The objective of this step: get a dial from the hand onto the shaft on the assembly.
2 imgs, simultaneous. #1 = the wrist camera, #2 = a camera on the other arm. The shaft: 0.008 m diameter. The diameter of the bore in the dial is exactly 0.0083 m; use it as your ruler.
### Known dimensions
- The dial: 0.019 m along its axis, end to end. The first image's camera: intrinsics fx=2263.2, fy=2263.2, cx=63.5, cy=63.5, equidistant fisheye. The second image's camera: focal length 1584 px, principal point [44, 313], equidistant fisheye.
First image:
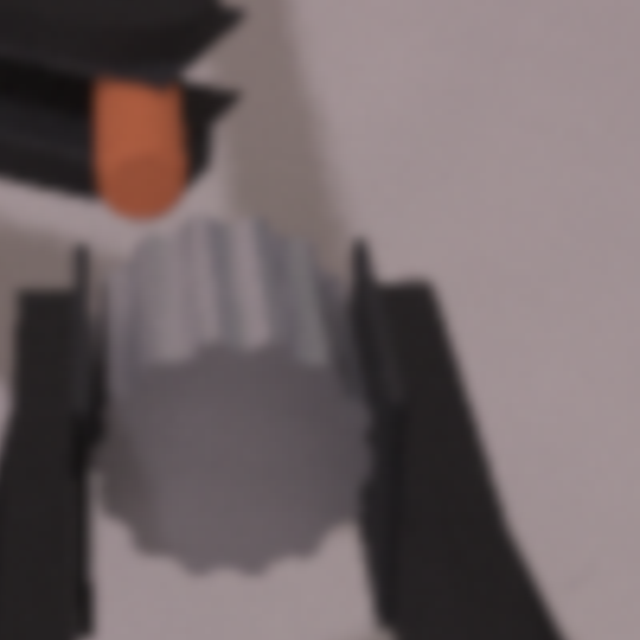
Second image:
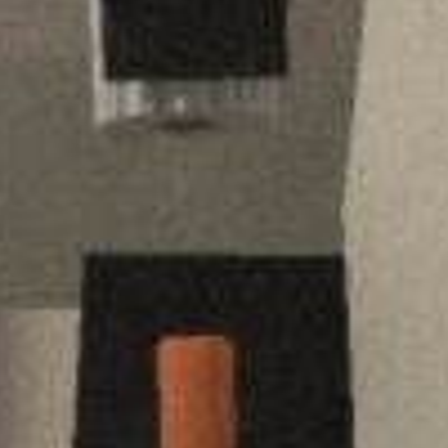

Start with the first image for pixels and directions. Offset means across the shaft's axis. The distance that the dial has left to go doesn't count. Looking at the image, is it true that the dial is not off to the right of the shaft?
No
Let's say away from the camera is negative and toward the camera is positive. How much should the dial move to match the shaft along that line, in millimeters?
+1.1 mm
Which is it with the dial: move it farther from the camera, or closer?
Move it closer to the camera, 1.1 mm.
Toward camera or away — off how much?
1.1 mm away from the camera.
